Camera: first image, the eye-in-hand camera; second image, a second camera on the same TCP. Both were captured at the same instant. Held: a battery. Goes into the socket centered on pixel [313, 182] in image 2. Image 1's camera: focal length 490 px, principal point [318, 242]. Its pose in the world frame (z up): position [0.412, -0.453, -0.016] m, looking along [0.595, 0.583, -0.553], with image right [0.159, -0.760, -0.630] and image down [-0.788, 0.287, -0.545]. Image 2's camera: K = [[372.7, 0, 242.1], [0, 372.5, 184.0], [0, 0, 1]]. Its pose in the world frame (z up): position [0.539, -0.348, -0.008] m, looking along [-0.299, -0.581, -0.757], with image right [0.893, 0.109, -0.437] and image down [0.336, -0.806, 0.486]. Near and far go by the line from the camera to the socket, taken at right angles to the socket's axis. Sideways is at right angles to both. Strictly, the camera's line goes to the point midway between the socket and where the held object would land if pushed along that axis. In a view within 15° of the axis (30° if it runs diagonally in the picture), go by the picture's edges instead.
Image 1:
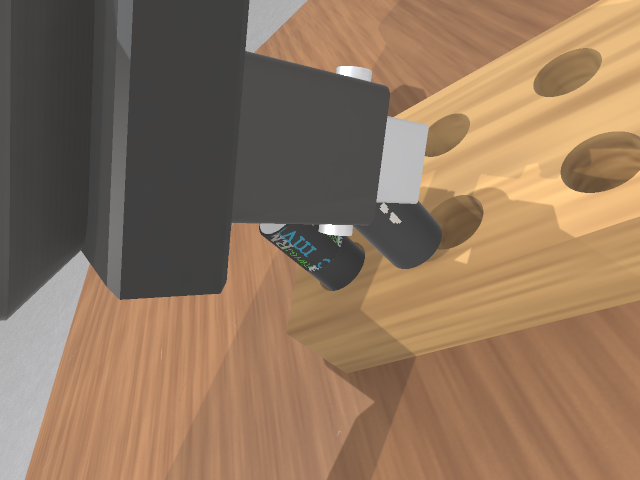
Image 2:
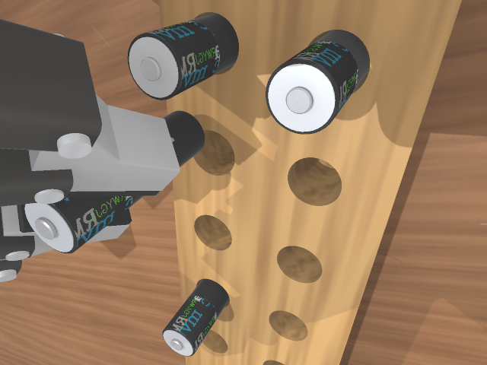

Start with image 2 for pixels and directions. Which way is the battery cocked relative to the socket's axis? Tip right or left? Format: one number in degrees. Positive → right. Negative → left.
0

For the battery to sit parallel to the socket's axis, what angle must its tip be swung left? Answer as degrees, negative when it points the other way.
0

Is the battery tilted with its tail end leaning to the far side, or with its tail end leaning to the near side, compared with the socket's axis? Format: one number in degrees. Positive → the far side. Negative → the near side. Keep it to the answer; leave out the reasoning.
0
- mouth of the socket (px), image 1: [443, 134]
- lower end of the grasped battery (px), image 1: [415, 243]
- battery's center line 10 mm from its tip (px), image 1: [392, 219]
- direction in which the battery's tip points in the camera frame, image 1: [0.63, 0.55, 0.55]
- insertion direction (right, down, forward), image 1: [0.63, 0.55, 0.55]
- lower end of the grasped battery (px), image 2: [185, 132]
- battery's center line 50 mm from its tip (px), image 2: [48, 226]
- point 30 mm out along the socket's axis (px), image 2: [275, 246]
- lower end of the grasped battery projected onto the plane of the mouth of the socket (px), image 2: [193, 127]
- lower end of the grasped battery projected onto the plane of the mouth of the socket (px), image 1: [425, 254]
